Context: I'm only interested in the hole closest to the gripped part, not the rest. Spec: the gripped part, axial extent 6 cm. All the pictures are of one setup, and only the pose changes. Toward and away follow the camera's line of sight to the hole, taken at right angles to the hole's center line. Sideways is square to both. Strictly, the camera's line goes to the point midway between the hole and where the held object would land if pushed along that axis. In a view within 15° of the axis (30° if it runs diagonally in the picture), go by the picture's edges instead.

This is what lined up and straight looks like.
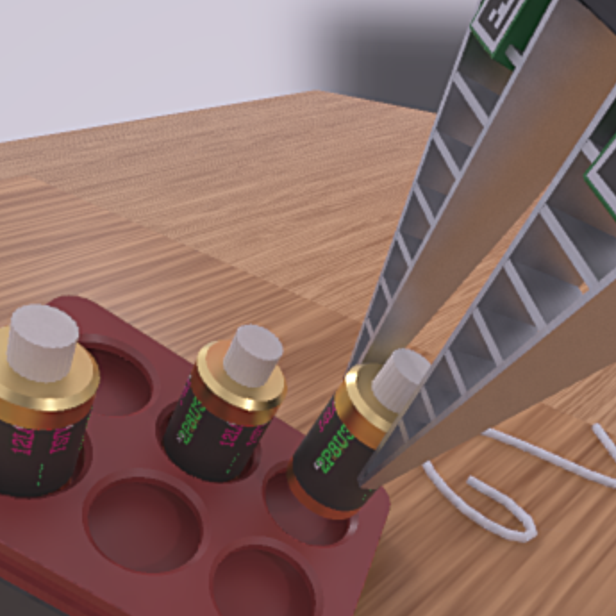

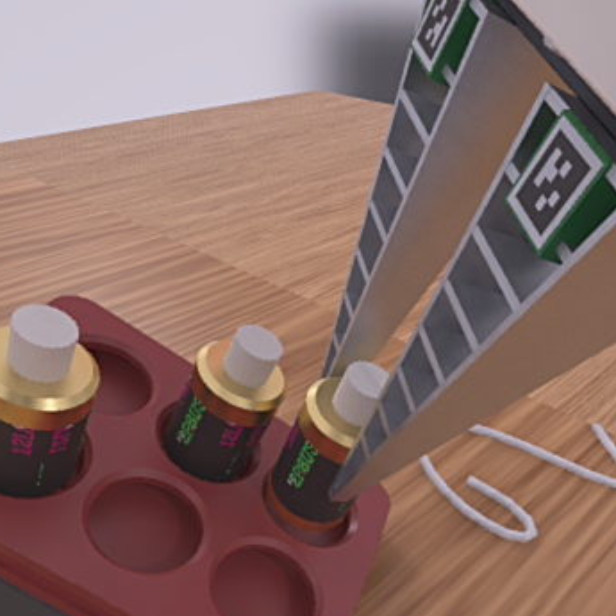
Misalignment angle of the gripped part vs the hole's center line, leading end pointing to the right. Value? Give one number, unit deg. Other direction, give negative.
5
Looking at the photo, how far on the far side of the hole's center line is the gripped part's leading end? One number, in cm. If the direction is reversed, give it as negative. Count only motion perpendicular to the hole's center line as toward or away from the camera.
-0.2
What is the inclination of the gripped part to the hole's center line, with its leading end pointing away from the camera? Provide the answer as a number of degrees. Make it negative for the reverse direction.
4
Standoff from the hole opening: 0.2 cm
